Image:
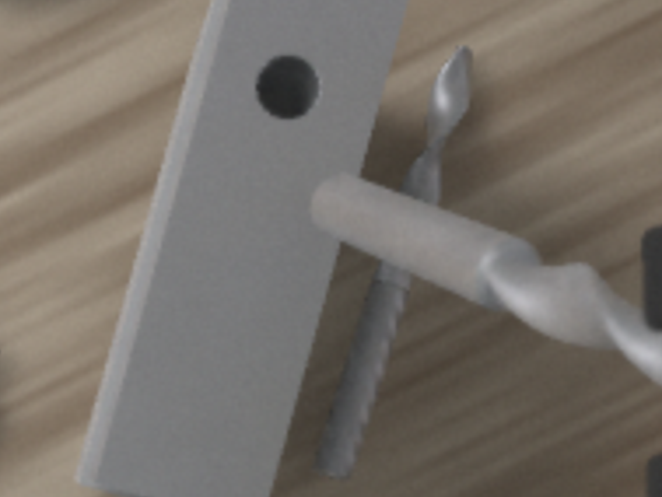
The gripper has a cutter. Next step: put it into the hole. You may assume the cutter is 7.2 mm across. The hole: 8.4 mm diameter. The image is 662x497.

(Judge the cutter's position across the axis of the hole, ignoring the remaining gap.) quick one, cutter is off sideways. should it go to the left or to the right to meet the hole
to the left
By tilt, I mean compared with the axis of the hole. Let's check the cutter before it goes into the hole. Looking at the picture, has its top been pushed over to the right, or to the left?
Right
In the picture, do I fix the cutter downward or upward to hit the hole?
Fix it upward in the picture.
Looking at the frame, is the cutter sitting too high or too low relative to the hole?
Too low
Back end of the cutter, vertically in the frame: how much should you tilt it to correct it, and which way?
20°, up
